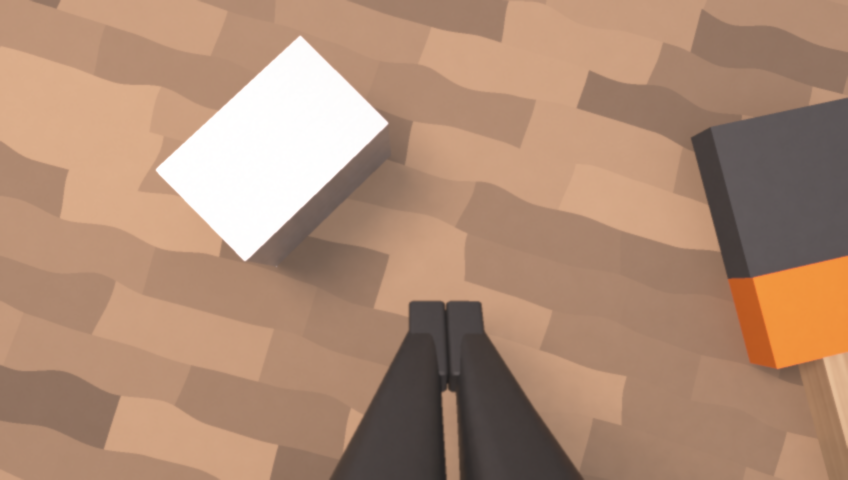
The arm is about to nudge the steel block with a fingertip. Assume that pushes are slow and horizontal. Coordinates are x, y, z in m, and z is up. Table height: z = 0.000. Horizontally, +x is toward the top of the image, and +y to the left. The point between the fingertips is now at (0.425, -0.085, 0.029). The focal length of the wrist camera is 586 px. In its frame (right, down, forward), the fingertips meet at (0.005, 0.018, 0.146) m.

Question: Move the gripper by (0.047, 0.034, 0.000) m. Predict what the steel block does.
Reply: It slides, and turns counterclockwise by about 25° (seen from above).

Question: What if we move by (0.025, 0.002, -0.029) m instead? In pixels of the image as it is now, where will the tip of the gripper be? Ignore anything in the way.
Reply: (432, 223)
